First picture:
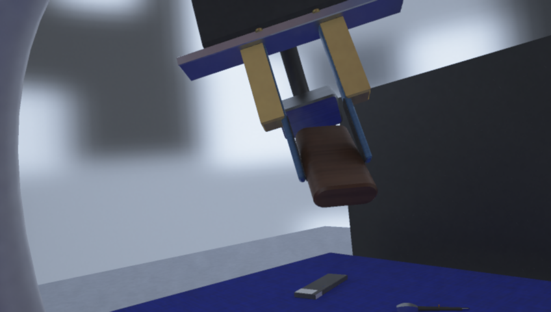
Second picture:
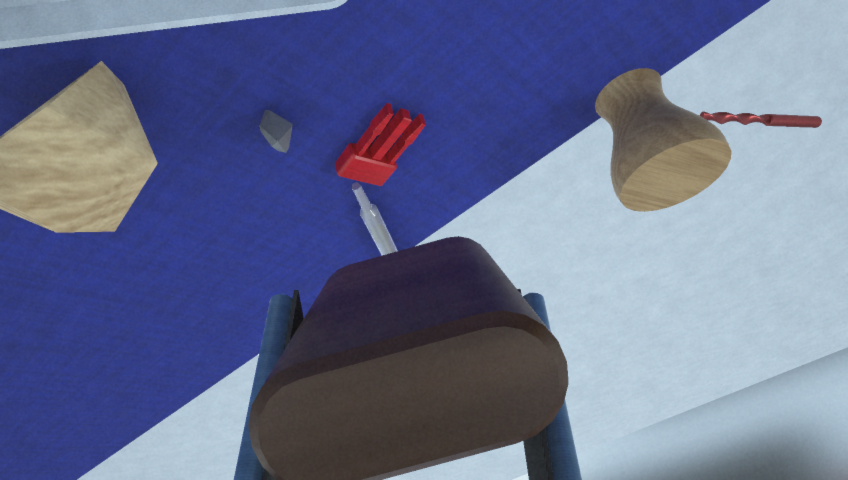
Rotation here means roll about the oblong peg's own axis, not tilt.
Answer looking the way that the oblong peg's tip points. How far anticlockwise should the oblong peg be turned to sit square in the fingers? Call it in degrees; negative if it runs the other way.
-15
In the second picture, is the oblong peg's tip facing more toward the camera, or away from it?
Away
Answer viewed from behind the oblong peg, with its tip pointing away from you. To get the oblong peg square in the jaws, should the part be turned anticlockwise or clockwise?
Clockwise
